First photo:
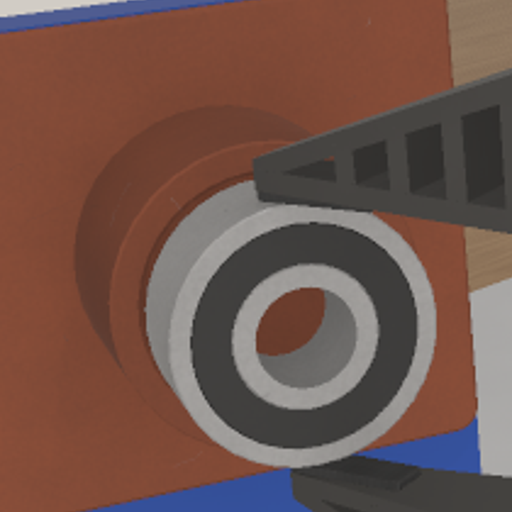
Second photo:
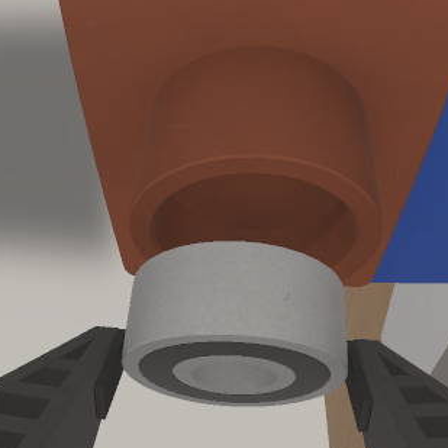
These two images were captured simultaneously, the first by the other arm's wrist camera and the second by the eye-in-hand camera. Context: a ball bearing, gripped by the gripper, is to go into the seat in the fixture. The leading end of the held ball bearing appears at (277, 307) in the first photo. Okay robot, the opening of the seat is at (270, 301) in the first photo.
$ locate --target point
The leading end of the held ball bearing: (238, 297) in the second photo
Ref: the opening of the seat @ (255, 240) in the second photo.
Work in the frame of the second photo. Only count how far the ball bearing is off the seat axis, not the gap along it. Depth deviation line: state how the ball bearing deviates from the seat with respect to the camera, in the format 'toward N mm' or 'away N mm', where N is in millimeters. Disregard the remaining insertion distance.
away 2 mm
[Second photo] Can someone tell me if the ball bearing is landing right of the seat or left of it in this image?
It's landing left of it.
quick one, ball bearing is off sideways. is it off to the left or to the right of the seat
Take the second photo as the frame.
to the left
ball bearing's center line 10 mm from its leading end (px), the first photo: (295, 326)
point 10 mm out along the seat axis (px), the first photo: (288, 319)
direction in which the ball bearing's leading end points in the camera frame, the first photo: [-0.36, -0.37, 0.86]
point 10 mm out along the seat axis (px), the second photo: (253, 286)
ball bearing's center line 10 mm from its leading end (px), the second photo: (235, 347)
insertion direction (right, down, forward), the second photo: [0.03, -0.77, 0.63]
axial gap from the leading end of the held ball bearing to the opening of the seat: 11 mm
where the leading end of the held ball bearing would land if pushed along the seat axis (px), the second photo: (240, 245)
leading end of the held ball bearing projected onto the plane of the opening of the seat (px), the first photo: (256, 286)
